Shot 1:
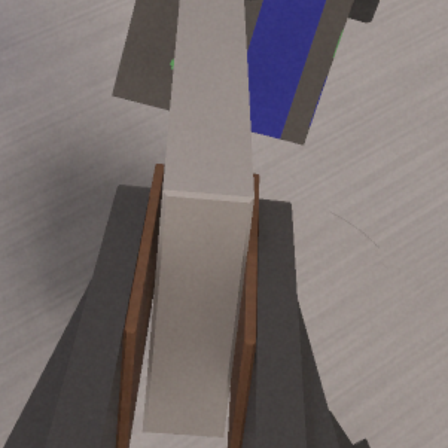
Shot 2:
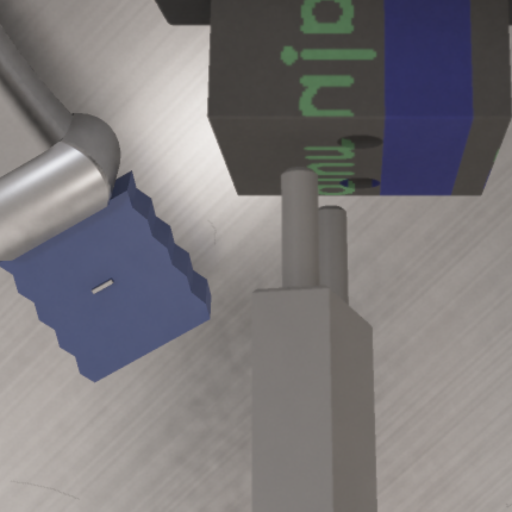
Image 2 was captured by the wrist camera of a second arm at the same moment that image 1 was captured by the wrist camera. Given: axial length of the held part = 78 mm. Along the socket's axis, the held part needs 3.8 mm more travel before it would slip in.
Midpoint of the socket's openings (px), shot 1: [234, 36]
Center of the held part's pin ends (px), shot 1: [204, 25]
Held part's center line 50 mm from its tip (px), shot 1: [199, 180]
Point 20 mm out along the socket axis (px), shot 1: [232, 86]
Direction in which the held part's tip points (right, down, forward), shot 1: [-0.03, -0.48, 0.88]
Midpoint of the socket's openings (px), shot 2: [360, 163]
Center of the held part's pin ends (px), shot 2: [315, 190]
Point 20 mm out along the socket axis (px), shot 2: [360, 327]
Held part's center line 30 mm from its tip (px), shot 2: [319, 446]
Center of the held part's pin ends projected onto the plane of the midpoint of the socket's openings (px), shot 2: [316, 159]
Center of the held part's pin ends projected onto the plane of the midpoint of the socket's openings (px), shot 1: [205, 17]

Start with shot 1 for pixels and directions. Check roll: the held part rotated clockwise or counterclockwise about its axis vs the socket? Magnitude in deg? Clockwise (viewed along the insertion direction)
Counterclockwise, 10°

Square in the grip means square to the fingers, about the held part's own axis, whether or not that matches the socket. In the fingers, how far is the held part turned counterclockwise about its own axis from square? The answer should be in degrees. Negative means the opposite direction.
0

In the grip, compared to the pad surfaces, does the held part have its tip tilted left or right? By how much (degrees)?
Left, 2°

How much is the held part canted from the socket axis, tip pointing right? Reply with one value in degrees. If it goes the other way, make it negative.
-1

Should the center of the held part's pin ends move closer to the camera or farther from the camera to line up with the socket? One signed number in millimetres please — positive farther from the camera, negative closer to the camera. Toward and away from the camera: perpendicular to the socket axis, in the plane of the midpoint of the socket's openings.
2.8
